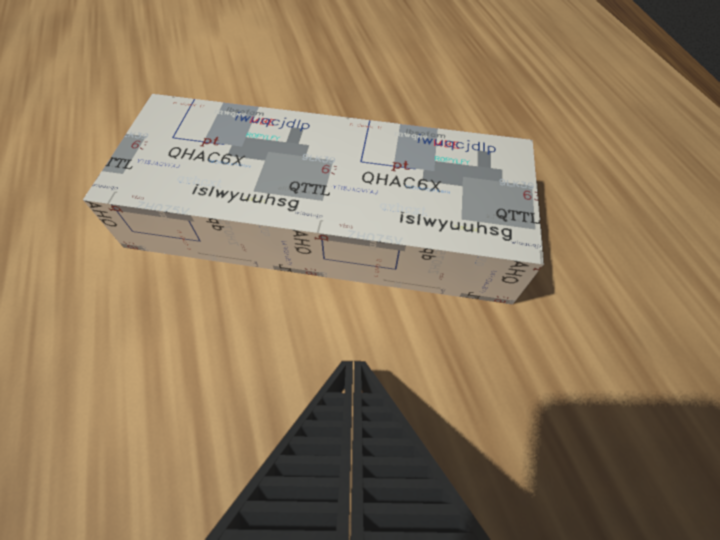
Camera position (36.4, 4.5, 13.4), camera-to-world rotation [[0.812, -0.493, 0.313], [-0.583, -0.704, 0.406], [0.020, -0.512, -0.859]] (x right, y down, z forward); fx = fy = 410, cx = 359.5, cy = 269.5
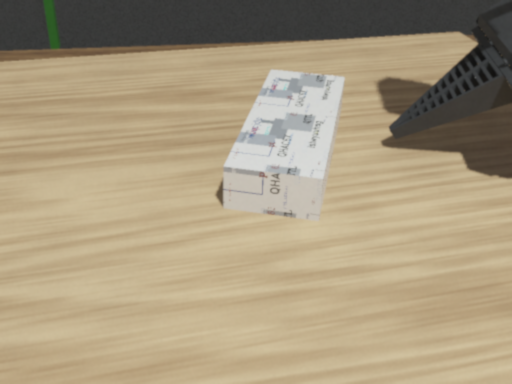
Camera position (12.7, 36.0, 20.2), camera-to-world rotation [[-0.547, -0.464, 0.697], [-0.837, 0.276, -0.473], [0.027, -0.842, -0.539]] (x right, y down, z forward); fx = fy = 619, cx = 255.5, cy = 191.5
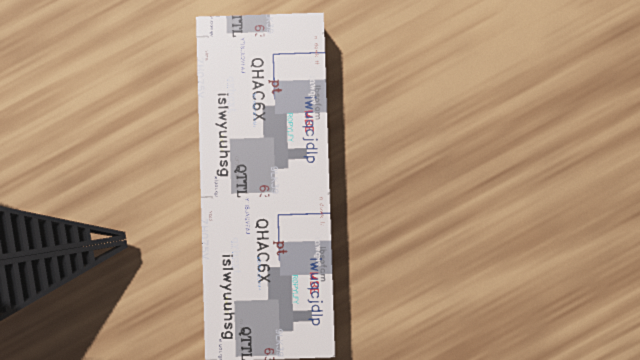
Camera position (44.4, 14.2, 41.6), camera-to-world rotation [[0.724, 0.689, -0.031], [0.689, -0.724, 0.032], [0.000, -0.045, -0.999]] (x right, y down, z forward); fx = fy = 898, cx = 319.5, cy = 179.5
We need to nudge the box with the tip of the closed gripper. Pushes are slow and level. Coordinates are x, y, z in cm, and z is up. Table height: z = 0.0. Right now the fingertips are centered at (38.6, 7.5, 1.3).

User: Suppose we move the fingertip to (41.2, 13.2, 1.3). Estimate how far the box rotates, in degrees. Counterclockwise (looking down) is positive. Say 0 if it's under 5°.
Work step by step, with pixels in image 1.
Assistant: The push goes from (353, 371) to (322, 210).
In image 1, it goes mostly up.
The center of mass is at (324, 194).
The push's line passes through the center of mass.
Pushing up, through the center of mass, slides it with almost no turn.
Answer: 0

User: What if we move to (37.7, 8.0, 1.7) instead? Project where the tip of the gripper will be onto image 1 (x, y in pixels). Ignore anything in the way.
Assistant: (317, 371)

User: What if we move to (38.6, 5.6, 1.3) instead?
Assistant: (391, 424)

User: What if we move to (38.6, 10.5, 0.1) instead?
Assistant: (303, 312)
